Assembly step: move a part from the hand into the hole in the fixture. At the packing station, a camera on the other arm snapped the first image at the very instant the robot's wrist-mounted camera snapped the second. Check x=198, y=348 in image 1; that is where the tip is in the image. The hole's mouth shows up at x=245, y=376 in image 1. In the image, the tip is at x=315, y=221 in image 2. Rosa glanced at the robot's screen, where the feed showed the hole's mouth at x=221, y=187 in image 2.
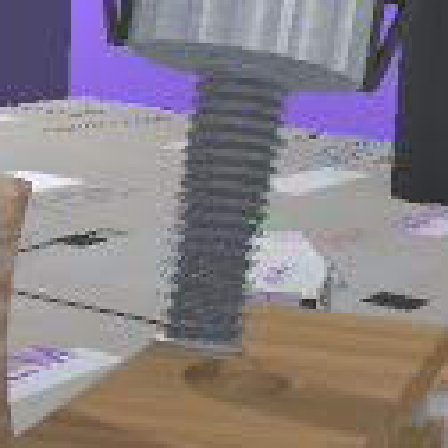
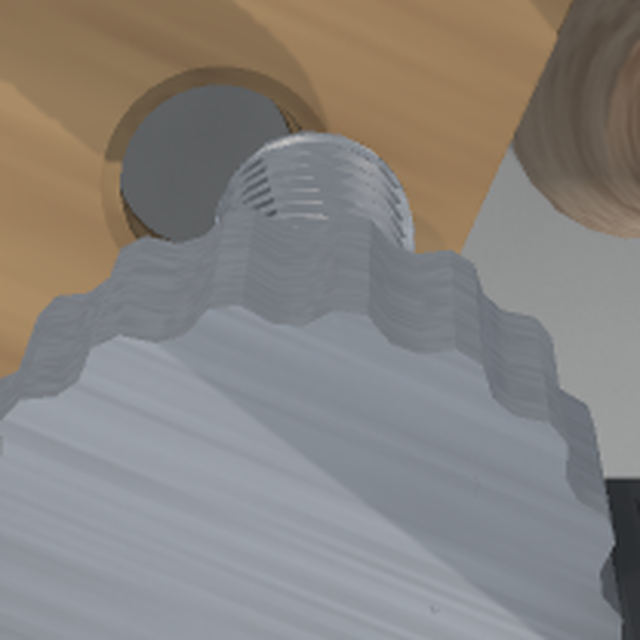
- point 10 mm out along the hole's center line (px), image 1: x=247, y=327
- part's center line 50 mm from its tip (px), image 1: x=240, y=101
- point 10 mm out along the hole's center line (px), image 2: x=228, y=199
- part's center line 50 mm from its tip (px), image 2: x=294, y=457
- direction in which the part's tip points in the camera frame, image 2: [0.00, -0.44, 0.90]
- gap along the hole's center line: 4.8 mm
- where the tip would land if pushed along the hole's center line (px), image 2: x=310, y=216
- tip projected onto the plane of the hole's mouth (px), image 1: x=197, y=372
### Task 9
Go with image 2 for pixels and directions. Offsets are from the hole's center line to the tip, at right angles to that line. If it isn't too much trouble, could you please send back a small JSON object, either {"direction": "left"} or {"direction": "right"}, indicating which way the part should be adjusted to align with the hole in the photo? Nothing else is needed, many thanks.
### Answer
{"direction": "left"}
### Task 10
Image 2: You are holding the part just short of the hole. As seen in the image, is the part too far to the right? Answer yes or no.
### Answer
Yes
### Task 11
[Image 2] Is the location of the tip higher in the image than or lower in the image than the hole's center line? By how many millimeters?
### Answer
lower, 3.1 mm
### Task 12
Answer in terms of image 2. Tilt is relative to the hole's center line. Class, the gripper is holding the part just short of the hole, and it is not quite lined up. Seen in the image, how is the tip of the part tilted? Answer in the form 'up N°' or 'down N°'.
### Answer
up 15°
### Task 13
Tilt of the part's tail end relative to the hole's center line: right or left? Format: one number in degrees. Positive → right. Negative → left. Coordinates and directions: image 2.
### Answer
-8
